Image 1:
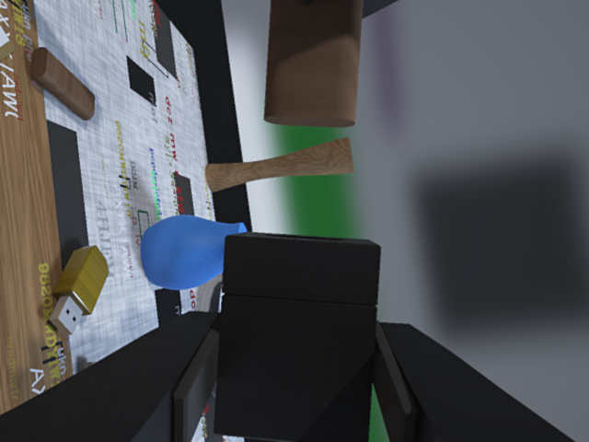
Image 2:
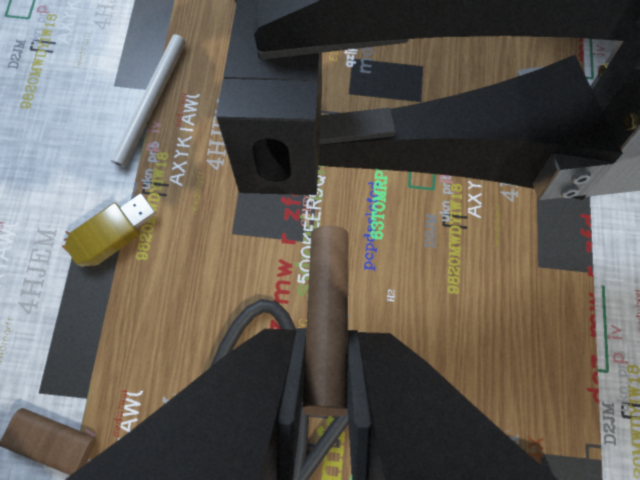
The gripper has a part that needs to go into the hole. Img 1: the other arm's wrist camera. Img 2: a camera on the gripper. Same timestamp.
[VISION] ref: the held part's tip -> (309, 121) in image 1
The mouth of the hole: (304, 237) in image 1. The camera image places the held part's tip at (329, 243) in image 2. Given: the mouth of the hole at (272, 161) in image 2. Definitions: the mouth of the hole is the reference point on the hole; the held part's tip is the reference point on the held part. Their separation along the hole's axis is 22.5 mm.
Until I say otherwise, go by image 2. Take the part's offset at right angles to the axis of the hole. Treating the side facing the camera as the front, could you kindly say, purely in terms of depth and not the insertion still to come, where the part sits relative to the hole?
In front of it
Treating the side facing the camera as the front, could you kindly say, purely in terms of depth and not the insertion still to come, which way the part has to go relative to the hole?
Toward the back
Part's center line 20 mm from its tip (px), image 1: (315, 14)
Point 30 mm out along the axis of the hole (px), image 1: (313, 102)
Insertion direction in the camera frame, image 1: [-0.06, 1.00, 0.02]
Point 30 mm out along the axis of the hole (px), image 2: (261, 272)
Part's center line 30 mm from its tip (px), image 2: (325, 379)
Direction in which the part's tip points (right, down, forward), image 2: [0.03, -0.89, 0.45]
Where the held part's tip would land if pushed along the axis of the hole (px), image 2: (332, 162)
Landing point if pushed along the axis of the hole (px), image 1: (301, 241)
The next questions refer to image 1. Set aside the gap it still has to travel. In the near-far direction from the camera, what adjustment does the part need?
Move it farther from the camera.
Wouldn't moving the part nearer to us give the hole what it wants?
No
